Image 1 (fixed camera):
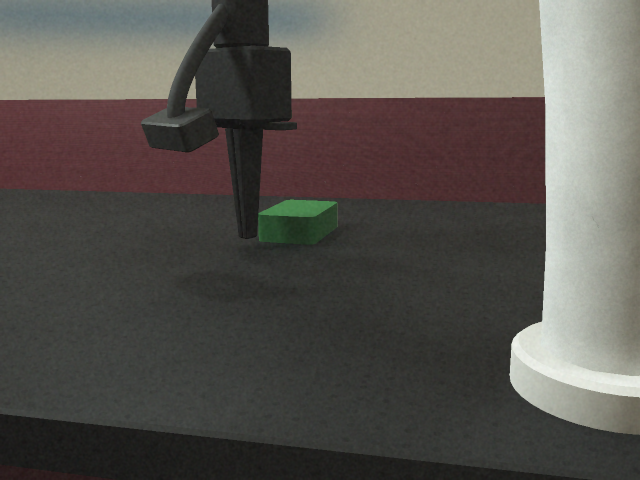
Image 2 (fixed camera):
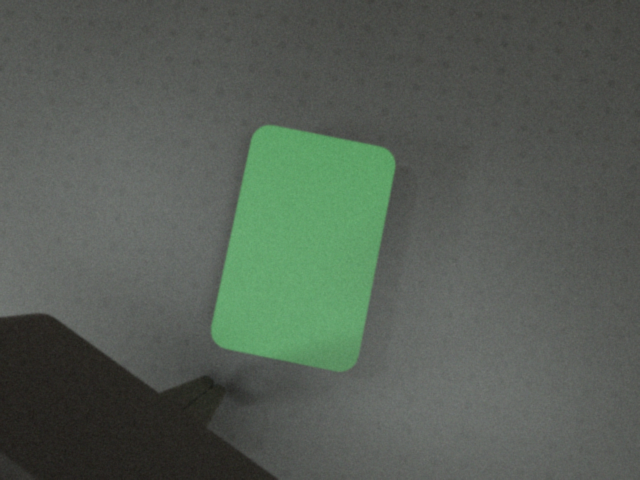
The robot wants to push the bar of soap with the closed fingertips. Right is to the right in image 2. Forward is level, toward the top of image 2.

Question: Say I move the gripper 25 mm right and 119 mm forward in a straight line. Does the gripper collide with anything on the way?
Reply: Yes
